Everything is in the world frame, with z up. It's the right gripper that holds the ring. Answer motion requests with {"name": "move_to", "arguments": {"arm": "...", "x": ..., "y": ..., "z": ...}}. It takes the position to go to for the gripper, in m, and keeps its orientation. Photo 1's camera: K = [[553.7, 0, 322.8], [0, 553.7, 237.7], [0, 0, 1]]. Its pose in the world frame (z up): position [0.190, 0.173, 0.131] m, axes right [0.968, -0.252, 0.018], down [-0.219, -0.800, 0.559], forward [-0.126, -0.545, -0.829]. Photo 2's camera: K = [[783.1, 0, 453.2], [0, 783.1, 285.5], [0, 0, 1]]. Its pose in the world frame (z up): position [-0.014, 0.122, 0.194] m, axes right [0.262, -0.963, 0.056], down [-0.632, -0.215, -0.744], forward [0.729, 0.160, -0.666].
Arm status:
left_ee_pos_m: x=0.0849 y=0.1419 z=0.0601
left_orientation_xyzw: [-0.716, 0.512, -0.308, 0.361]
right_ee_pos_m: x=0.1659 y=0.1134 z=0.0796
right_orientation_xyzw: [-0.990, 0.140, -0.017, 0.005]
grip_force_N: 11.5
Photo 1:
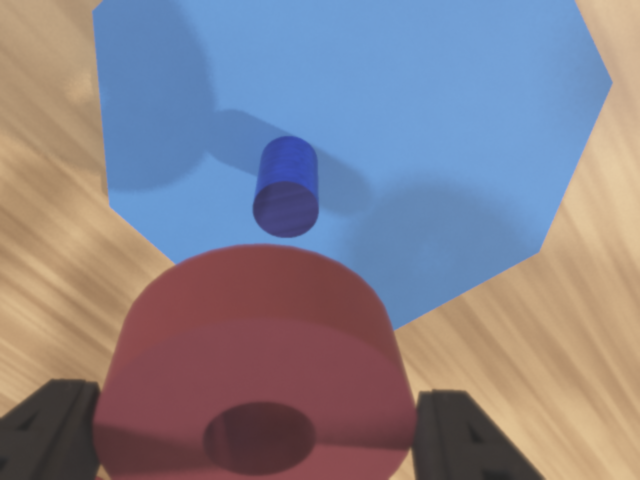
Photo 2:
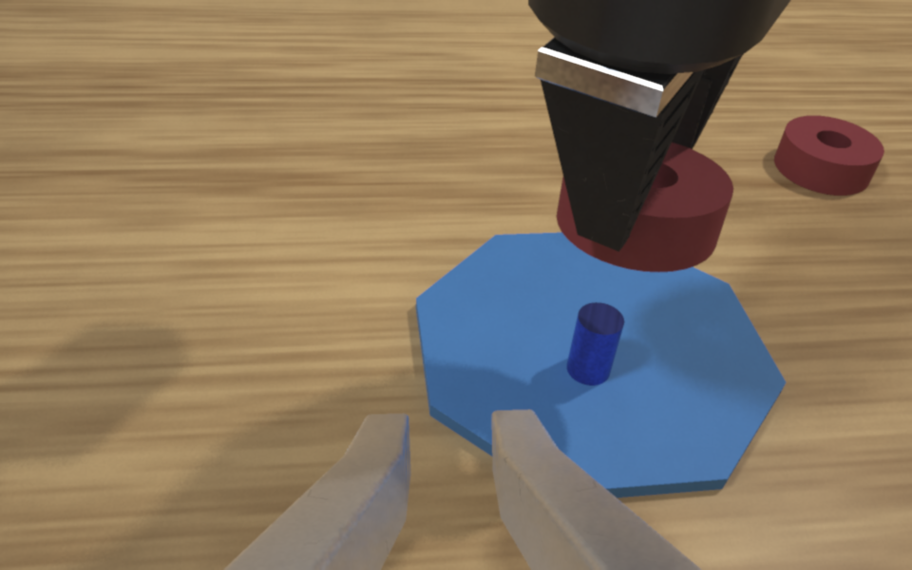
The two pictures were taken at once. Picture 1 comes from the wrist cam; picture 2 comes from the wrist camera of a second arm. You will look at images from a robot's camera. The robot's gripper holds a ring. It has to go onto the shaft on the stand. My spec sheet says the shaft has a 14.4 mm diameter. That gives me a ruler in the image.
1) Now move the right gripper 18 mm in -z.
{"name": "move_to", "arguments": {"arm": "right", "x": 0.1659, "y": 0.1134, "z": 0.0616}}
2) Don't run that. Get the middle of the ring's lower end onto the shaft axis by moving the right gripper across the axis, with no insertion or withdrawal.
{"name": "move_to", "arguments": {"arm": "right", "x": 0.1694, "y": 0.1161, "z": 0.0796}}
